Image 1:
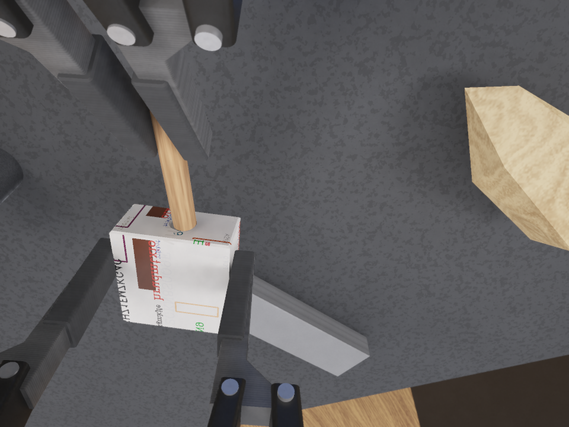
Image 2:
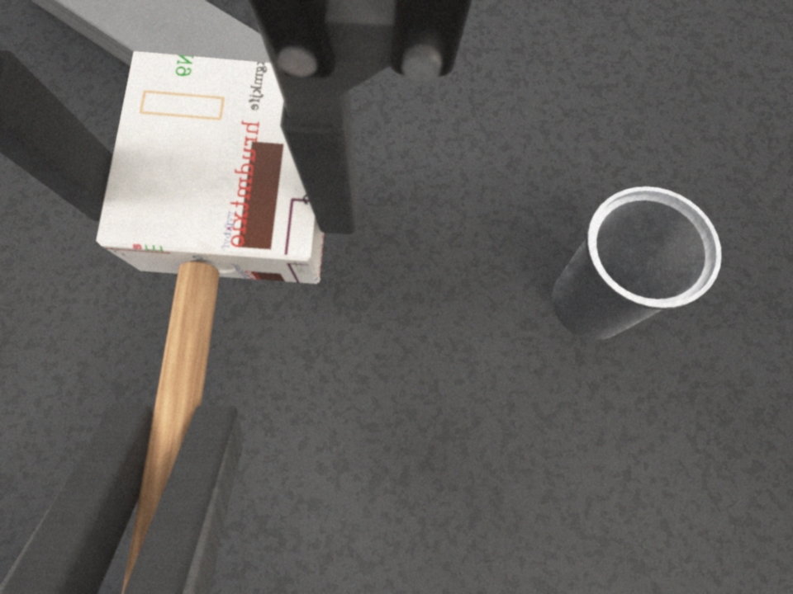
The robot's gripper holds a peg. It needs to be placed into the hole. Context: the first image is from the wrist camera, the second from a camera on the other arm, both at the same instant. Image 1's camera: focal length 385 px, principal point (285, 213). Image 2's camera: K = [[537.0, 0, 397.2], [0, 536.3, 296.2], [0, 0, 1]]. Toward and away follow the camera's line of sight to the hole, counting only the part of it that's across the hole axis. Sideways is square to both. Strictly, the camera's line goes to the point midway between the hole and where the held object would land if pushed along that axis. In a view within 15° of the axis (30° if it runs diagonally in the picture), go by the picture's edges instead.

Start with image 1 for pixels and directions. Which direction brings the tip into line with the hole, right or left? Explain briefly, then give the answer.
Tip at (185, 224), hole at (183, 222)
Gap along the axis ≈ 1.4 mm
Pushed straight in, it lands at (185, 227)
Its miss has a component of 2.1 px right
Scale that way ≈ 2.69 px/mm
Offset = 2.1 / 2.69 = 0.8 mm
Answer: Left

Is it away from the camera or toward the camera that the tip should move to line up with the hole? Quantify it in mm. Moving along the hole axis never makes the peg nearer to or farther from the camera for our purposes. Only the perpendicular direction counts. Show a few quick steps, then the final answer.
Image 1: tip at (185, 224), hole at (183, 222)
Image 2: tip at (199, 268), hole at (212, 266)
Let g be the gap along the axis, d the offset away from image 1's camera, and s the offset to the right in image 1
s ≈ 0.8 mm
In image 1 it looks -0.5 mm out along the axis: 0.84 g + 0.55 d = -0.5
In image 2 it looks -2.5 mm across the axis (right is positive): 0.59 d - 0.81 s = -2.5
Solving: g = 1.5 mm, d = -3.1 mm
Answer: Away, 3.1 mm

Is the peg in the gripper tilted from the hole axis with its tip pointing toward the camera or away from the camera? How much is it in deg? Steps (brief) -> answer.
If it were straight, the peg would be seen about 57° from end-on
It's seen about 49° from end-on
Its tail end leans 57 - 49 = 8° toward the camera, so its tip points away from the camera
Answer: Away, 8°

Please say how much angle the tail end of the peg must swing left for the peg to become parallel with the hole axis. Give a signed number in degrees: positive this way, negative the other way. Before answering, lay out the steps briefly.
Tip at (185, 224)
30 mm back along its center line: (172, 156)
If it were straight, that would be at (182, 150)
The difference has a component of 9.4 px left
At about 3.11 px/mm, that's 9.4 / 3.11 = 3.0 mm
Its tail end leans asin(3.0 / 30) = 6° that way, so its tip points right
Answer: -6
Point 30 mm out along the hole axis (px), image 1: (179, 150)
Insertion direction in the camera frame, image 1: [-0.10, 0.85, 0.52]
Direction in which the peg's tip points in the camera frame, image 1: [-0.03, 0.76, 0.65]
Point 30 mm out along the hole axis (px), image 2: (192, 399)
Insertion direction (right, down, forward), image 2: [0.06, -0.97, 0.22]
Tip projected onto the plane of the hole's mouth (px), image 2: (200, 262)

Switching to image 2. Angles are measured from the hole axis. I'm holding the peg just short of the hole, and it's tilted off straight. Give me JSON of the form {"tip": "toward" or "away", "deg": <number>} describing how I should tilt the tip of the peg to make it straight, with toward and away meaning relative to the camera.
{"tip": "toward", "deg": 10}

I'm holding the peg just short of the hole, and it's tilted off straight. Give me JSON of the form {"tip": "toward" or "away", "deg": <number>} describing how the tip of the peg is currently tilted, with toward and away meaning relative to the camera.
{"tip": "away", "deg": 10}

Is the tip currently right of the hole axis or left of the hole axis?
Left

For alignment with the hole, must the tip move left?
No
